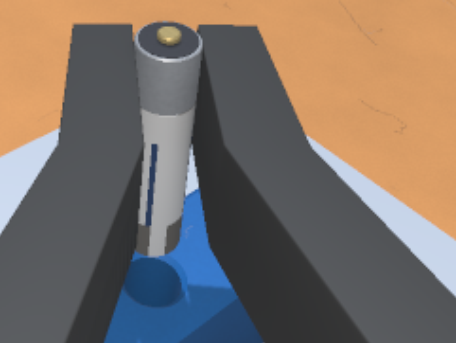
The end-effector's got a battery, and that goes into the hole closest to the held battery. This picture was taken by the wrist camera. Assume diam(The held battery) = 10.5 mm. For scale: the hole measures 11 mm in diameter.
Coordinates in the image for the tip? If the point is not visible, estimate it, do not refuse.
(150, 234)

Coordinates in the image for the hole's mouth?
(152, 277)

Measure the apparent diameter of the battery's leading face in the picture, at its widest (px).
56 px

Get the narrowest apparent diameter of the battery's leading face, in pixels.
43 px

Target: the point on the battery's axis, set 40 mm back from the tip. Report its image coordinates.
(166, 59)

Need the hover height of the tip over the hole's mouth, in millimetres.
8.5 mm

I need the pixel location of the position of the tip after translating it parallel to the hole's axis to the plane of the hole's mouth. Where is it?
(144, 265)

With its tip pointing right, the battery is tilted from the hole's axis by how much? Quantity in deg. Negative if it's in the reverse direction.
4

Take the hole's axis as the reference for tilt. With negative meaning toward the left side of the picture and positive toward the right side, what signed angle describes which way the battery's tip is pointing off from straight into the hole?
+4°

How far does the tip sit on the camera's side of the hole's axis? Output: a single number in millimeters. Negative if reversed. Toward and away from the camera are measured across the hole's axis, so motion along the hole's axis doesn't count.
-2.2

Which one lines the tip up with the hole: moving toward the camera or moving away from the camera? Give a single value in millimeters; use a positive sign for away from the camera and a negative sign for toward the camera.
-2.2
